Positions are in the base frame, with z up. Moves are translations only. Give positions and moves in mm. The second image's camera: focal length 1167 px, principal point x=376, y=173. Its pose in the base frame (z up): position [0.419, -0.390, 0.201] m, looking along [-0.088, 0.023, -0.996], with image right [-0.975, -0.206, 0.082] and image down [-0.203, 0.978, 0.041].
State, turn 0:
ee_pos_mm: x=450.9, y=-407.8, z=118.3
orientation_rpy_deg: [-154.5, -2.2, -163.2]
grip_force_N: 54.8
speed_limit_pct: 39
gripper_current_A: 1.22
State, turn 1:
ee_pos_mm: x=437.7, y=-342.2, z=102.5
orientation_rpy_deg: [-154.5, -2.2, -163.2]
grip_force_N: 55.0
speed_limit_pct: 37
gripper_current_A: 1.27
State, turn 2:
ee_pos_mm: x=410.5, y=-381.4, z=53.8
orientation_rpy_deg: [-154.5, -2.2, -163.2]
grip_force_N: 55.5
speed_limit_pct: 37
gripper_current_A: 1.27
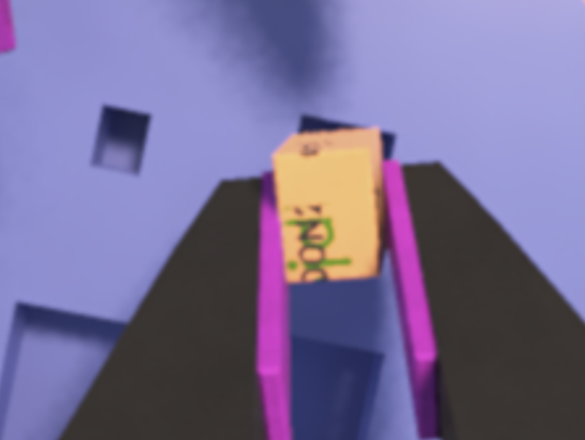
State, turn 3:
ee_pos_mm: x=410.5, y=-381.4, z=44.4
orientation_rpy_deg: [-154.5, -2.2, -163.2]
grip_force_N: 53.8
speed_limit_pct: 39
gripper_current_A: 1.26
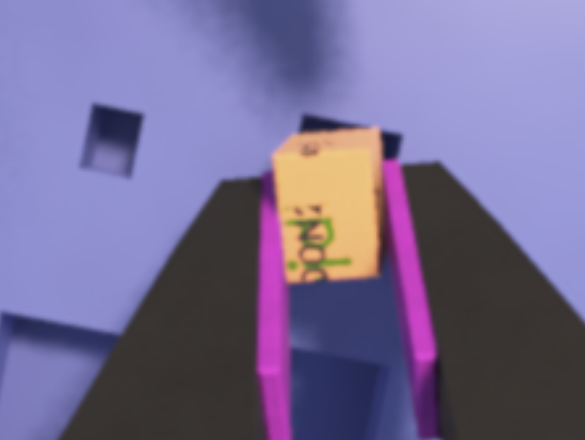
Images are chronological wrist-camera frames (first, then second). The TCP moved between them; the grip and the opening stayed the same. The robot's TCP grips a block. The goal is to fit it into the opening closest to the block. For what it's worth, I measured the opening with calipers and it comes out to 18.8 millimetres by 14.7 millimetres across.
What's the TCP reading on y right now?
-381.4
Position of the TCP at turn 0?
x=450.9, y=-407.8, z=118.3
